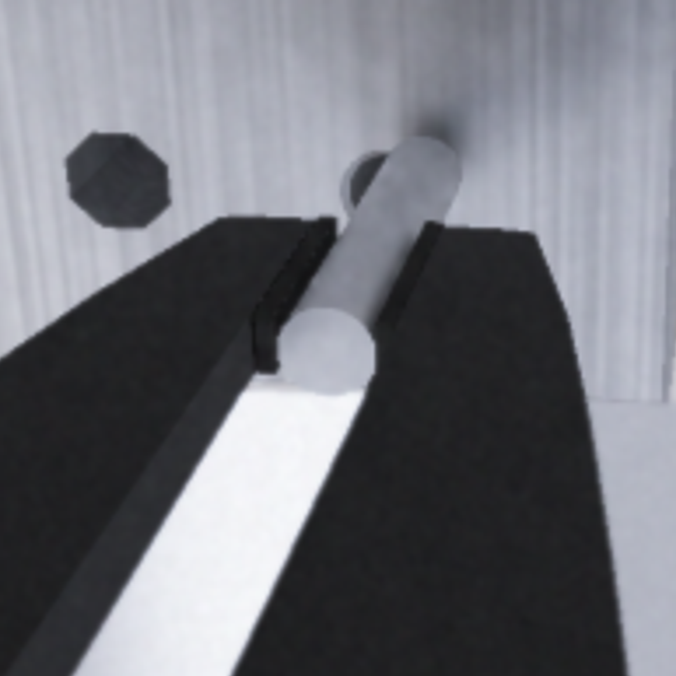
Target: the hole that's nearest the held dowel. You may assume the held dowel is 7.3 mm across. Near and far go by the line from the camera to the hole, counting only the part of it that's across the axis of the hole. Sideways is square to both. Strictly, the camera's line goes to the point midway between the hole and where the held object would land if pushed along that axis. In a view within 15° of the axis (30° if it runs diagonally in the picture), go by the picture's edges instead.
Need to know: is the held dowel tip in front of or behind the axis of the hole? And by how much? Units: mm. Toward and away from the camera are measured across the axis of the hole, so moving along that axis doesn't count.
In front, 4.9 mm
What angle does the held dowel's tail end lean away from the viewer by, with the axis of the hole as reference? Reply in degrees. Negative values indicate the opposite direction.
-2
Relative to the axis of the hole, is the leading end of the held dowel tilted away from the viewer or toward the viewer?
Away
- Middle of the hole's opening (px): x=389, y=196
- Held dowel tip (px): x=423, y=172
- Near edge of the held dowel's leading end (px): x=440, y=141
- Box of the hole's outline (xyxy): [347, 157, 430, 234]
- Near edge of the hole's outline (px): x=406, y=162
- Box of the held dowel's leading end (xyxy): [385, 136, 461, 208]
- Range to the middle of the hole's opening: 17.9 cm
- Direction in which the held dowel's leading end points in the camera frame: [0.02, -0.40, 0.92]
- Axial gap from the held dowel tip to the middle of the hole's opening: 2.4 mm
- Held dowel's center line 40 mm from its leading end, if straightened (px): x=328, y=363
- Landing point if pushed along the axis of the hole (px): x=428, y=164
